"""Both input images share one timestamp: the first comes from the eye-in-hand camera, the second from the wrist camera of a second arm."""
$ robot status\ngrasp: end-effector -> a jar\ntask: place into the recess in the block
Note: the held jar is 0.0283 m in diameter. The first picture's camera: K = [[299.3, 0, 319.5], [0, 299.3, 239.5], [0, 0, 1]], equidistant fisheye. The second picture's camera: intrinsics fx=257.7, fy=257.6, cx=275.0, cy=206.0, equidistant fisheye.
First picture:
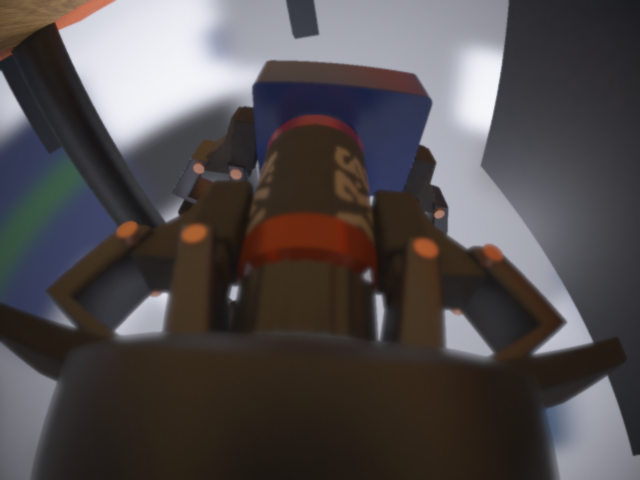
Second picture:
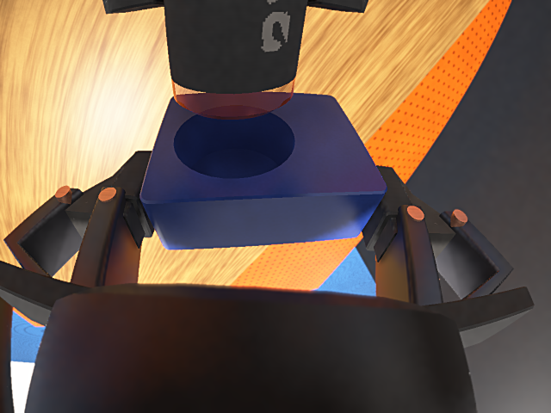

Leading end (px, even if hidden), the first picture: [315, 152]
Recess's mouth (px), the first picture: [316, 150]
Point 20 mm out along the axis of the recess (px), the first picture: [313, 192]
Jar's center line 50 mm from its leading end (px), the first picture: [305, 313]
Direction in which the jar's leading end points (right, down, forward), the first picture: [0.03, -0.80, 0.60]
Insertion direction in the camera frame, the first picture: [0.02, -0.80, 0.60]
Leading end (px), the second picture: [233, 93]
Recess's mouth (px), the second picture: [234, 135]
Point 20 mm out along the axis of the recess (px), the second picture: [235, 57]
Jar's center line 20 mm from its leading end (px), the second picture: [235, 11]
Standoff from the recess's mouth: 9 mm
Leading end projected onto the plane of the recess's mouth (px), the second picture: [233, 122]
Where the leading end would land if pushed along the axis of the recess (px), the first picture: [316, 136]
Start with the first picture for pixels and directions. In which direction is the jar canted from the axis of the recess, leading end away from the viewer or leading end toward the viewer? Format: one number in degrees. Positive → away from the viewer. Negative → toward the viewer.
0
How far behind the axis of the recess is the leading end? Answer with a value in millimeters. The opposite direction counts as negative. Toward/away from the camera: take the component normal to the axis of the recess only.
-5
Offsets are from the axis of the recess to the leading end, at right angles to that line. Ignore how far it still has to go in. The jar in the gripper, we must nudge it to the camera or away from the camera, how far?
Away from the camera, 5 mm.
